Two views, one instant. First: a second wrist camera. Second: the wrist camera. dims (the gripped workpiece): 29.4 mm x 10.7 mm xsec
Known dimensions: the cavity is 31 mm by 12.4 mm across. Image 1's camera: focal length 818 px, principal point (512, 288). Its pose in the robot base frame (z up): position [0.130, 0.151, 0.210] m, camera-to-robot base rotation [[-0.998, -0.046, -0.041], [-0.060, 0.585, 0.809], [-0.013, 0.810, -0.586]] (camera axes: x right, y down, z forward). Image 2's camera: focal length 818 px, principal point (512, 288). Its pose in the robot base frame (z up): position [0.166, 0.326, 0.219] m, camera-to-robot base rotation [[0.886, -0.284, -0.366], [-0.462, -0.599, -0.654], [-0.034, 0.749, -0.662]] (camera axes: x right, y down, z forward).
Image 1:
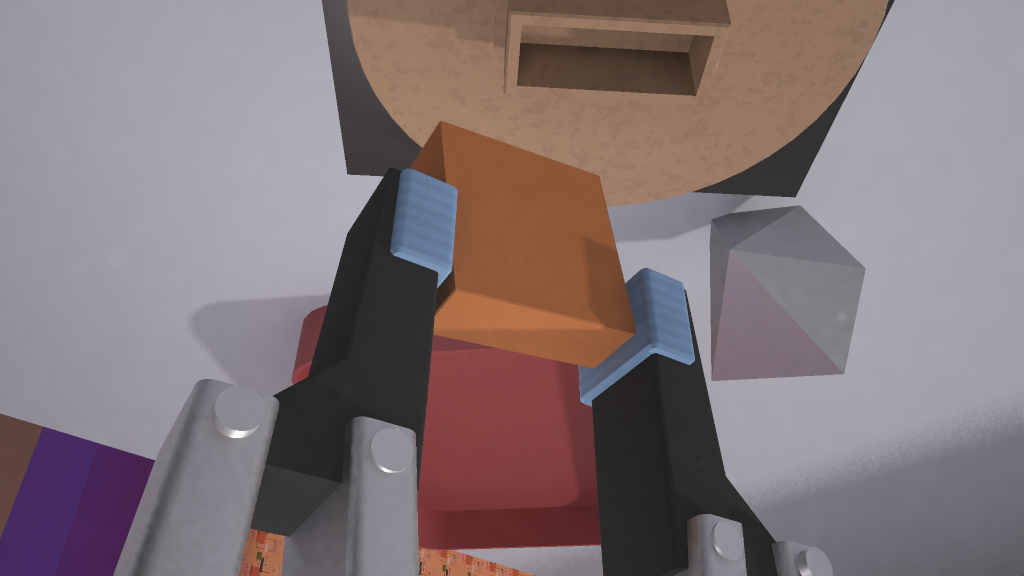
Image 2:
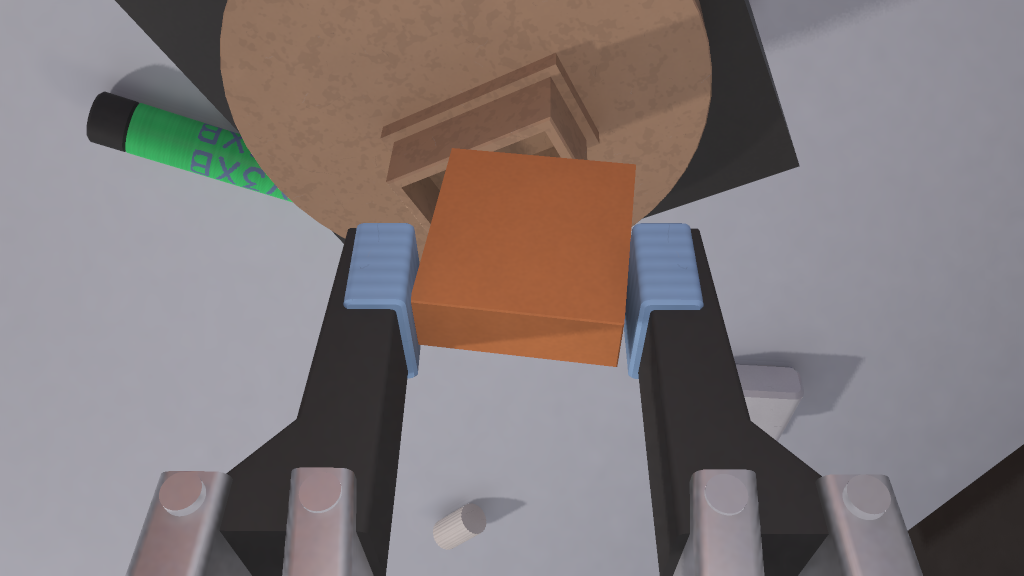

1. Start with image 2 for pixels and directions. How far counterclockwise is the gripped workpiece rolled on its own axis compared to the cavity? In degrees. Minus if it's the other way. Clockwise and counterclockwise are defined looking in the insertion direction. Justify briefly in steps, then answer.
Across its leading end, its midline runs from (454, 171) to (632, 187)
Matched to the cavity, that would run from (466, 200) to (626, 156)
So it's rolled about 27° clockwise
Final answer: -27
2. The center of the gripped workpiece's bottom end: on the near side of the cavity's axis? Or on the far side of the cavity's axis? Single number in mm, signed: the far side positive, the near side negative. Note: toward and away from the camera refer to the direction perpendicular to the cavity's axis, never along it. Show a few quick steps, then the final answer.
Image 2: leading end at (542, 179), cavity at (486, 182)
Image 1: leading end at (507, 170), cavity at (612, 61)
Let g be the gap along the axis, d the offset away from image 2's camera, and s the offset to the right in image 2
s ≈ 9.9 mm
In image 2 it looks -1.3 mm out along the axis: 0.66 g + 0.75 d - 0.04 s = -1.3
In image 1 it looks 14.8 mm out along the axis: 0.63 g - 0.57 d - 0.53 s = 14.8
Solving: g = 17.1 mm, d = -16.3 mm
Final answer: -16.3
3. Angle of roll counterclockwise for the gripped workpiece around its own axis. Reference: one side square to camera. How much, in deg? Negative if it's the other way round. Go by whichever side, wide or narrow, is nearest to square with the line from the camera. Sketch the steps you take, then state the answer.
Across its leading end, its midline runs from (454, 171) to (632, 187)
Square to the camera, that would run from (454, 164) to (631, 194)
So it's rolled about 6° counterclockwise
Final answer: 6
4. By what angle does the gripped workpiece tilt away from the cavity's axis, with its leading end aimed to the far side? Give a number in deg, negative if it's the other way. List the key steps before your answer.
If it were straight, the gripped workpiece would be seen about 41° from end-on
It's seen about 45° from end-on
Its back end leans 45 - 41 = 4° to the far side, so its leading end points to the near side
Final answer: -4
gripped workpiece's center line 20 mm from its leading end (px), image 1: (521, 268)
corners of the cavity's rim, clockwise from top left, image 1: (521, 24), (714, 36), (696, 95), (516, 85)
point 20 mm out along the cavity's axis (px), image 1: (620, 147)
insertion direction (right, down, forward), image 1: [0.01, -0.81, 0.59]
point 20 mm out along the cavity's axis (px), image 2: (480, 258)
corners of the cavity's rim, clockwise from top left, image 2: (401, 187), (544, 131), (573, 178), (434, 228)
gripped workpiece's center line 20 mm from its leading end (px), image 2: (526, 273)
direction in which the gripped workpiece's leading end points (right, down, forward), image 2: [0.14, -0.78, 0.61]
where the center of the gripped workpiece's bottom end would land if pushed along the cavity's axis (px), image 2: (543, 116)
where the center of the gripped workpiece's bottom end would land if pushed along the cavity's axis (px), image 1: (508, 99)
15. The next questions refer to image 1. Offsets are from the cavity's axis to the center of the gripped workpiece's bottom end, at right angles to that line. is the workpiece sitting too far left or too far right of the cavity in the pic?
too far left
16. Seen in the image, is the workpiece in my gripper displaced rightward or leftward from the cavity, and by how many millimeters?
Leftward, 17.8 mm
